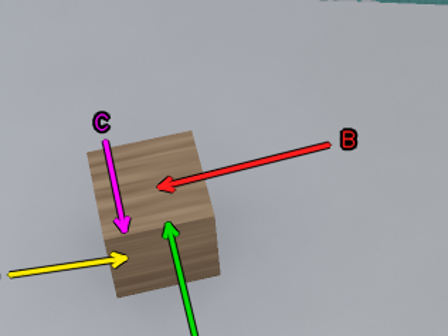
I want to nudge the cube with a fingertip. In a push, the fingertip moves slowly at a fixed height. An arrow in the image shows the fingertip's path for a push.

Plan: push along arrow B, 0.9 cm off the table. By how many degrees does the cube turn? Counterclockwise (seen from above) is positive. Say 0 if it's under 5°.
39
